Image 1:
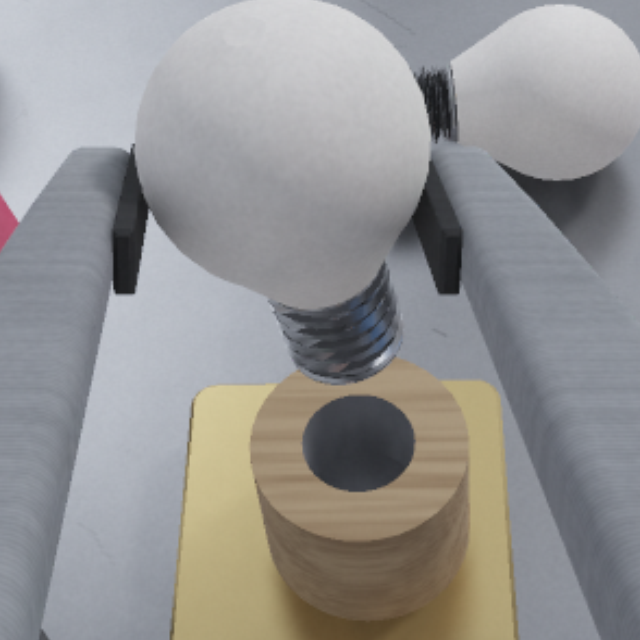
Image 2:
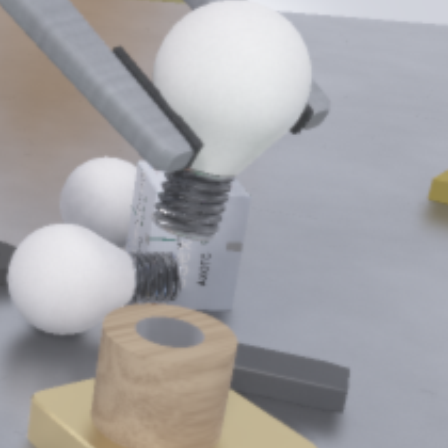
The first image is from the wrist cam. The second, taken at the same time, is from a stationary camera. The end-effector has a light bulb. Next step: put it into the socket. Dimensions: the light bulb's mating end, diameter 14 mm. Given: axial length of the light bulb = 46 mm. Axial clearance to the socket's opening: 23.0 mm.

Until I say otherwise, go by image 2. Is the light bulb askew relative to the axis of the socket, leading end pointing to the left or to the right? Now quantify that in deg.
8° left
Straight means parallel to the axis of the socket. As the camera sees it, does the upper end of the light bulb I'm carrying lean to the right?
Yes
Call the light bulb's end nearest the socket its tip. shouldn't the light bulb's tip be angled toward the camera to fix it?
no
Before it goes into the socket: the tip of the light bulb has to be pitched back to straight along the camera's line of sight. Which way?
Away from the lens
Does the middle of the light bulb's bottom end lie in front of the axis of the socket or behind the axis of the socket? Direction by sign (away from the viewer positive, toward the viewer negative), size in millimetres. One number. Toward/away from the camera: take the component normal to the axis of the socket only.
+0.5
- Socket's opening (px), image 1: (358, 442)
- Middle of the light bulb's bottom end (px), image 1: (346, 340)
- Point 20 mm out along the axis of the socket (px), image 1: (348, 350)
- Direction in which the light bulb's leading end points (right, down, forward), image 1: [0.26, 0.70, 0.67]
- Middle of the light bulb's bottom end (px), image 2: (183, 228)
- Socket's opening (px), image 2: (169, 331)
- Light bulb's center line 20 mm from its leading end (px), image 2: (212, 134)
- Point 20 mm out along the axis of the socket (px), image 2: (183, 243)
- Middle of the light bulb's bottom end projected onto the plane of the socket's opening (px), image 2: (167, 330)
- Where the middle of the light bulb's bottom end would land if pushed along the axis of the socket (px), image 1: (358, 446)
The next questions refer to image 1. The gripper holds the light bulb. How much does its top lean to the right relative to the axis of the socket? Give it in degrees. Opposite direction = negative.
-8
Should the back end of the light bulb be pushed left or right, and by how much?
Right, 8°
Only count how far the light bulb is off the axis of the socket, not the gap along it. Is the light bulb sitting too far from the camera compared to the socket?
No
